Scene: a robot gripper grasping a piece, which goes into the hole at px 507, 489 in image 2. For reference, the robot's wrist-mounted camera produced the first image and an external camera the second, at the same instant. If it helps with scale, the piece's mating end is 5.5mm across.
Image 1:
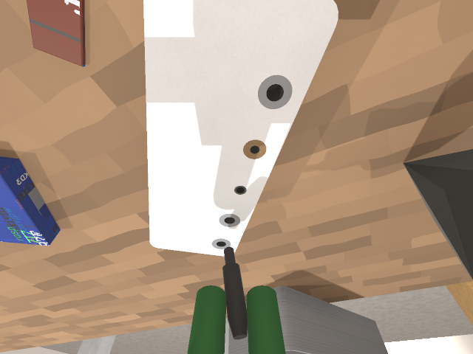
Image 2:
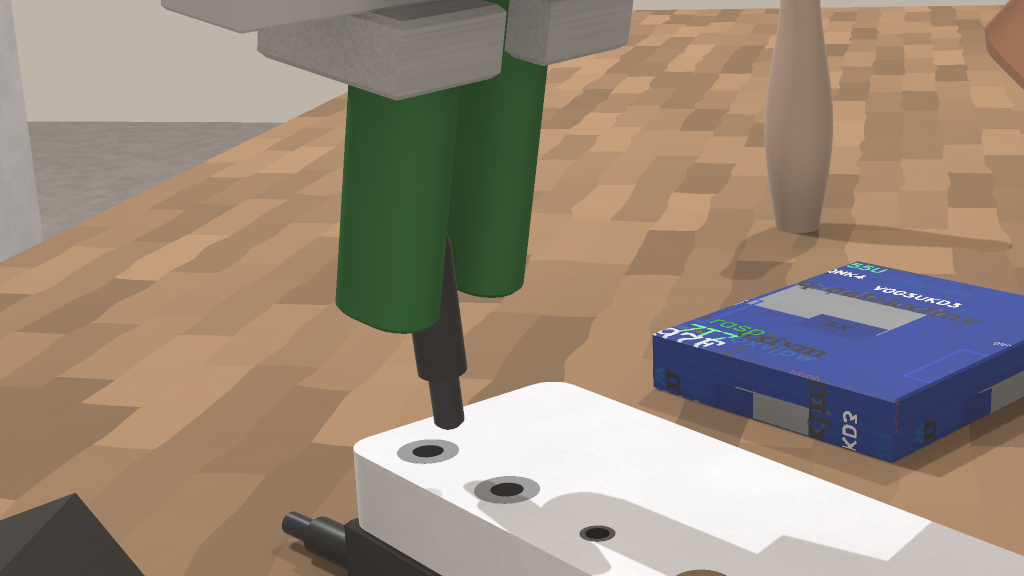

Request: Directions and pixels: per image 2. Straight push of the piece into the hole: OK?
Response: No. Swing the piece's back end 4° right and 7° to the far side, pivoting on its tip. Move the piece 0.0095 m right and 0.0089 m to the near side. Then guide it straight in.

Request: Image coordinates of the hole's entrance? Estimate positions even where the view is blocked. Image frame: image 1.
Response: [229, 220]

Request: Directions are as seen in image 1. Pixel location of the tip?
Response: [228, 248]

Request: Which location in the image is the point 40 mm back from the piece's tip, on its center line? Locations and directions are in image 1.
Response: [239, 332]

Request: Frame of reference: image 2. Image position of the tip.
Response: [450, 424]

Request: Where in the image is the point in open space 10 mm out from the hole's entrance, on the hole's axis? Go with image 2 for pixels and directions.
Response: [504, 436]

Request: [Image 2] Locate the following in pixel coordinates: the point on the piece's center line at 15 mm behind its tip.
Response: [439, 349]

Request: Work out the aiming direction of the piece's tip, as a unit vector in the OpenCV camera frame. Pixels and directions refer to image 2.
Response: [0.10, 0.91, 0.41]

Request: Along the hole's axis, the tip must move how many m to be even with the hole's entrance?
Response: 0.0093 m

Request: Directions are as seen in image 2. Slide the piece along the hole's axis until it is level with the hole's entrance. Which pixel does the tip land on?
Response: [452, 472]

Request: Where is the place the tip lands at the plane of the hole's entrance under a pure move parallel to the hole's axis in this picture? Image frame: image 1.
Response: [228, 234]

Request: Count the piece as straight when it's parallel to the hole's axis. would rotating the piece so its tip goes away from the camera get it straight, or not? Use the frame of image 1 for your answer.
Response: no

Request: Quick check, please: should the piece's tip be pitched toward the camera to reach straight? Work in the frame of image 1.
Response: Yes

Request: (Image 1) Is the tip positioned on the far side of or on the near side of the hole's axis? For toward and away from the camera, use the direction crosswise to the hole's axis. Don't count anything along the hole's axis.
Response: Far side

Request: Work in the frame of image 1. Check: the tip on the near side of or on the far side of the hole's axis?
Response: Far side
